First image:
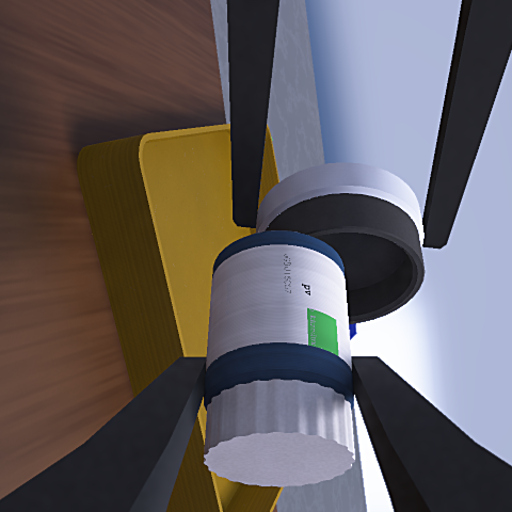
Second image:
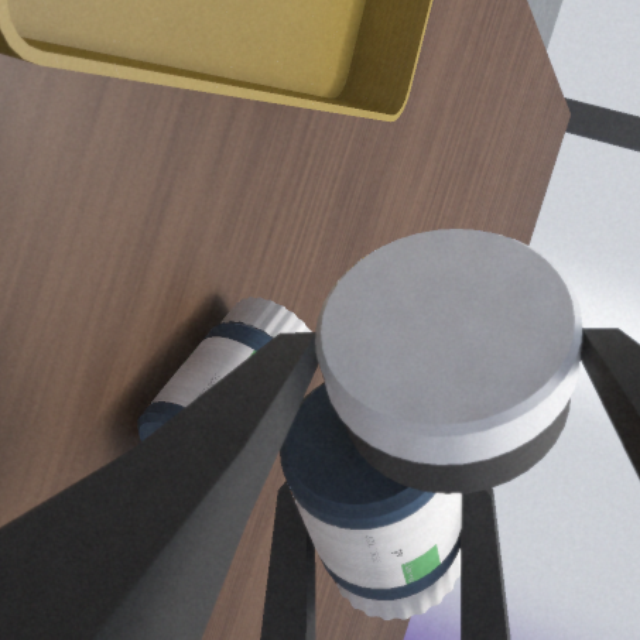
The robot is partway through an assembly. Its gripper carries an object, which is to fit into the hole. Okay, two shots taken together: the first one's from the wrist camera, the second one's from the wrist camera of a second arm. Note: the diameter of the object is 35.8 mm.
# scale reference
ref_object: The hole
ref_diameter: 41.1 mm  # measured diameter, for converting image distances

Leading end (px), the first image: [278, 268]
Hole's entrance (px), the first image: [341, 281]
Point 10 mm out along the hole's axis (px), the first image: [343, 310]
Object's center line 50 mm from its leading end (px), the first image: [279, 441]
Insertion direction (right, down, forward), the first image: [0.00, -0.81, 0.59]
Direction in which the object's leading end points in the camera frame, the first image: [0.00, -0.81, 0.58]
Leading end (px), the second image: [364, 432]
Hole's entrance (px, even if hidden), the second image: [456, 391]
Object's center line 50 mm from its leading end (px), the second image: [395, 542]
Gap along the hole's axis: 2 mm
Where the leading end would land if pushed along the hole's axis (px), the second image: [362, 427]
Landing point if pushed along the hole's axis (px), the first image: [278, 261]
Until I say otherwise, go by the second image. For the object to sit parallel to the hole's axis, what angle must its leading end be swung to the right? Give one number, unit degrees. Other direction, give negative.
0
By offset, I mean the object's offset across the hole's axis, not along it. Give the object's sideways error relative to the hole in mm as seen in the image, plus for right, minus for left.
-20 mm
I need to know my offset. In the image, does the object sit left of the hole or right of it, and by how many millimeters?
Left of it, 20 mm
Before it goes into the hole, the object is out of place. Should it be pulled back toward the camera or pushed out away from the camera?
Pushed out
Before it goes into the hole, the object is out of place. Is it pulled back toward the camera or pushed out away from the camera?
Pulled back
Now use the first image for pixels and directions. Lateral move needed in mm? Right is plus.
18 mm
